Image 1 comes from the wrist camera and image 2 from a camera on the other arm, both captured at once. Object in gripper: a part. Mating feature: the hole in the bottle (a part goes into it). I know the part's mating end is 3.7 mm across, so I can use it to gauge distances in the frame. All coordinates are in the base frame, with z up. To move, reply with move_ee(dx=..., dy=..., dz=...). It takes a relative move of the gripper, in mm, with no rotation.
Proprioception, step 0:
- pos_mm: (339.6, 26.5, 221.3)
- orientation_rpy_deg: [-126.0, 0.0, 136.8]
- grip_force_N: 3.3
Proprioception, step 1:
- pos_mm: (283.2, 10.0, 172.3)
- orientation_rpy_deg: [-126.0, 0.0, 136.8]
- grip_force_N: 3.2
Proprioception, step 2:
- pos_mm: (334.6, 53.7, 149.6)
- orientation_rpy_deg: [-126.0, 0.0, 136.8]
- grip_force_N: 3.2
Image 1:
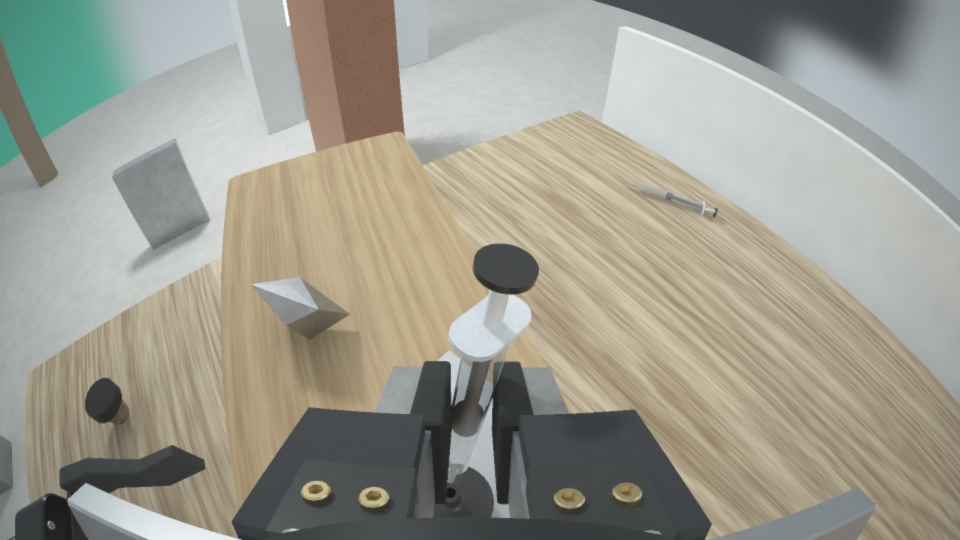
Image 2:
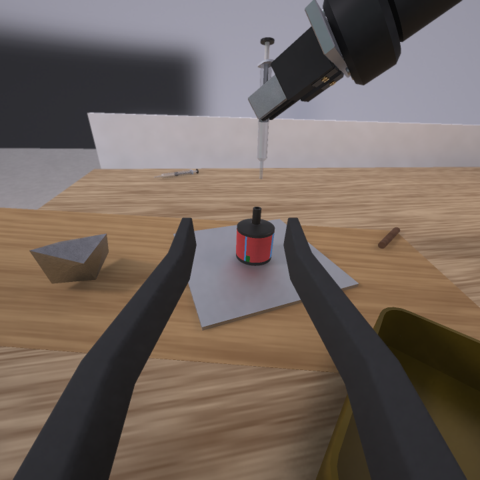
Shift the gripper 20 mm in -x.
move_ee(dx=-20.0, dy=0.0, dz=0.0)

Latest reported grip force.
3.2 N
